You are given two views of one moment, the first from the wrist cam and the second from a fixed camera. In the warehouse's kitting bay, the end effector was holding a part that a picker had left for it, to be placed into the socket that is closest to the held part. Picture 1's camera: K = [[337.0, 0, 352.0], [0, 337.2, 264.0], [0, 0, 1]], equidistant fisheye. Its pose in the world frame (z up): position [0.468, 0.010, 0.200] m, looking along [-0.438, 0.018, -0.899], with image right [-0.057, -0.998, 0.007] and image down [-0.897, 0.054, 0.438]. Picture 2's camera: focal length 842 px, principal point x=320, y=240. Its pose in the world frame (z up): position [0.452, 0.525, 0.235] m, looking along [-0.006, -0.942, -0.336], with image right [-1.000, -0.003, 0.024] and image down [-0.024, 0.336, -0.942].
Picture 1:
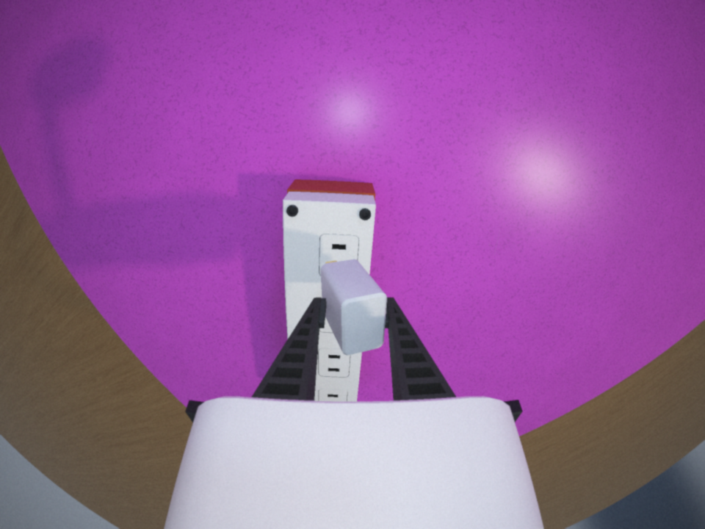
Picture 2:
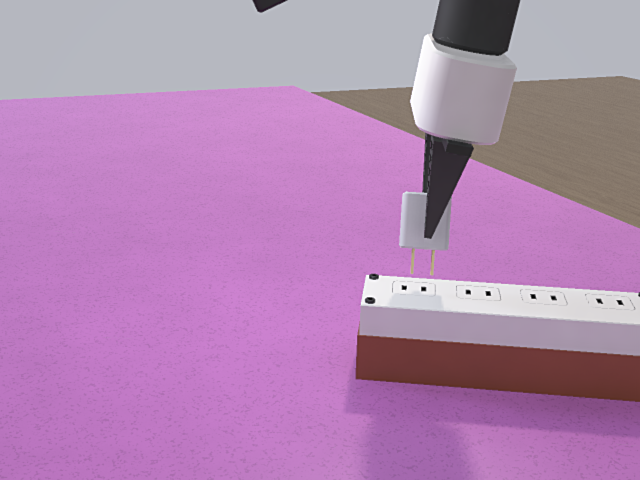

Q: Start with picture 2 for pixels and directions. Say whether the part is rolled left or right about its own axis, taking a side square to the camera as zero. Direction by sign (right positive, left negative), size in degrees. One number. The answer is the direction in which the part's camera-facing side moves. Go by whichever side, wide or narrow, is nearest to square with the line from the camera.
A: 5

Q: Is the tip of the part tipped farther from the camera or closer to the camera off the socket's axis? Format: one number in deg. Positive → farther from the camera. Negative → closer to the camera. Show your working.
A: Tip at x=421, y=274
20 mm back along its center line: x=423, y=243
If it were straight, that would be at x=423, y=245
The difference has a component of 3.4 px farther from the camera
At about 0.53 px/mm, that's 3.4 / 0.53 = 6.4 mm
Its tail end leans asin(6.4 / 20) = 19° that way, so its tip points closer to the camera
Answer: -19

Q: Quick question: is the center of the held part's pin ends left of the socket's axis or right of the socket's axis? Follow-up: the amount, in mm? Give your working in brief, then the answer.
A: Tip at x=421, y=274, socket at x=413, y=288
Gap along the axis ≈ 11.4 mm
Pushed straight in, it lands at x=420, y=291
Its miss has a component of 6.7 px right
Scale that way ≈ 1.56 px/mm
Offset = 6.7 / 1.56 = 4.3 mm
Answer: 4.3 mm right

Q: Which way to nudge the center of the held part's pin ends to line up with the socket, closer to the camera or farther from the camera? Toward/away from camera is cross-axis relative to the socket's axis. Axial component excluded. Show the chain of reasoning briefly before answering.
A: Picture 2: tip at x=421, y=274, socket at x=413, y=288
Picture 1: tip at x=331, y=272, socket at x=338, y=257
Let g be the gap along the axis, d the offset away from picture 2's camera, and s the offset to the right in picture 2
s ≈ 4.3 mm
In picture 2 it looks 9.2 mm out along the axis: 0.92 g + 0.38 d = 9.2
In picture 1 it looks -3.5 mm across the axis (right is positive): 1.0 d + 0.01 s = -3.5
Solving: g = 11.5 mm, d = -3.5 mm
Answer: Farther
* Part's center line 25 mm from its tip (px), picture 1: x=345, y=295
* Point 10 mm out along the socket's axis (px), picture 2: x=414, y=274
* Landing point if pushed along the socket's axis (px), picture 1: x=331, y=263

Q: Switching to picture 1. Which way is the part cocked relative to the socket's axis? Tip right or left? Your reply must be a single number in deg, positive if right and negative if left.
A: -19

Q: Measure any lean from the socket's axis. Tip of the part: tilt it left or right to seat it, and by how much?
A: Right by 19°
